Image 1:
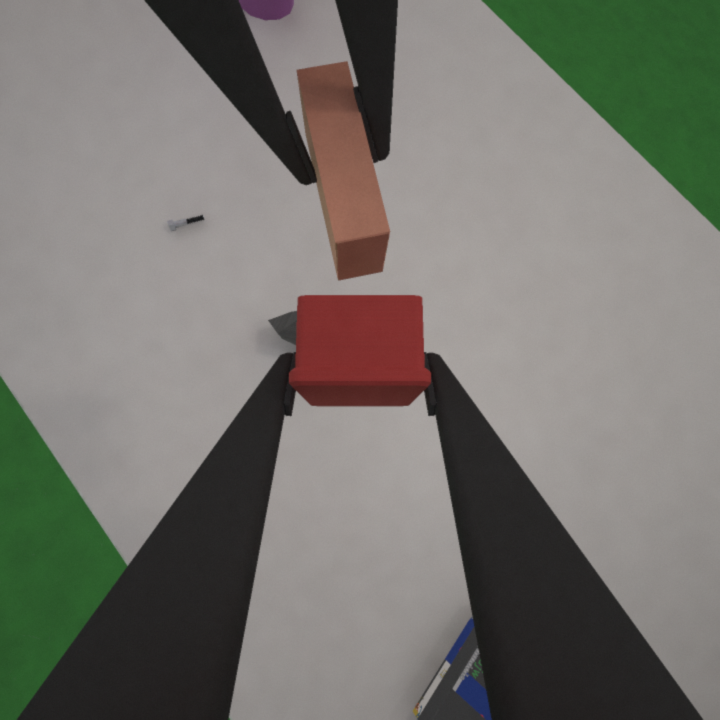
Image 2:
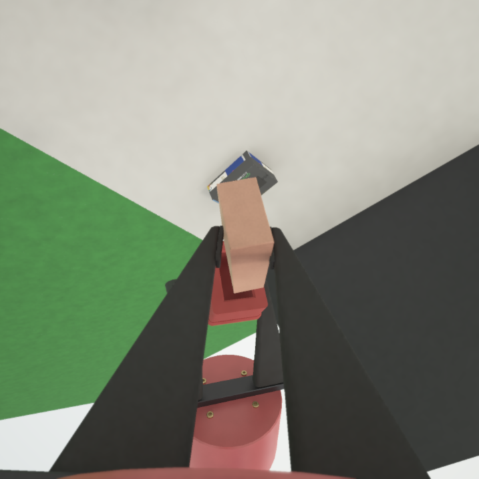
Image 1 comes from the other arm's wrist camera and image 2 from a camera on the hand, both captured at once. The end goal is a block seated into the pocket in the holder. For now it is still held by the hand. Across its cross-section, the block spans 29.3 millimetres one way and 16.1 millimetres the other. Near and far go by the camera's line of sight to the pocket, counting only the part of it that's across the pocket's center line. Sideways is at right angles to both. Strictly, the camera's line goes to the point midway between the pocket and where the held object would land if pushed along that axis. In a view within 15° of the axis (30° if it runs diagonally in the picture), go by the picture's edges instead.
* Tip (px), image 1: (361, 259)
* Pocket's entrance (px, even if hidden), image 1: (359, 321)
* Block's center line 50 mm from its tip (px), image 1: (329, 123)
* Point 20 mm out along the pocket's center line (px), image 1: (359, 261)
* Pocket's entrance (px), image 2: (234, 273)
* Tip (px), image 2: (243, 265)
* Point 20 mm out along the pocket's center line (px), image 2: (241, 260)
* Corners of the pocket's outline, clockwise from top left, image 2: (216, 252), (244, 250), (253, 296), (224, 300)
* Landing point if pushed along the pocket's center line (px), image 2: (236, 278)
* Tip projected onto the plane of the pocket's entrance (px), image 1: (361, 318)

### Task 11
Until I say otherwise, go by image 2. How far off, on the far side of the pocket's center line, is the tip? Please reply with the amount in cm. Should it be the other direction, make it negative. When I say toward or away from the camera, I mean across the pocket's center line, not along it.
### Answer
-0.2

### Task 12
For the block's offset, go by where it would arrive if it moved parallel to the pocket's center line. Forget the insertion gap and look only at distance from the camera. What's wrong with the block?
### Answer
Too close to the camera.

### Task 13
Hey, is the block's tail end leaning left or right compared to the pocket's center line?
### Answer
Left

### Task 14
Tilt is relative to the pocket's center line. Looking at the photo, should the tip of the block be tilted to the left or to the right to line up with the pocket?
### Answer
To the left.

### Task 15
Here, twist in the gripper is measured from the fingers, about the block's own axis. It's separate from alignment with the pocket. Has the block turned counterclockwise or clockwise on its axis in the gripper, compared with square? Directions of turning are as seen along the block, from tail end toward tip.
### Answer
Counterclockwise

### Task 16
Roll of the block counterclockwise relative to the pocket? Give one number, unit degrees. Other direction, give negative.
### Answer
1

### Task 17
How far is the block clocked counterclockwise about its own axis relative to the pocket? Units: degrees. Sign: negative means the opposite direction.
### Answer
1

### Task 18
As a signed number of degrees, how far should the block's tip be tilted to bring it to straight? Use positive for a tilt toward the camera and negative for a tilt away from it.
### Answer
+8°
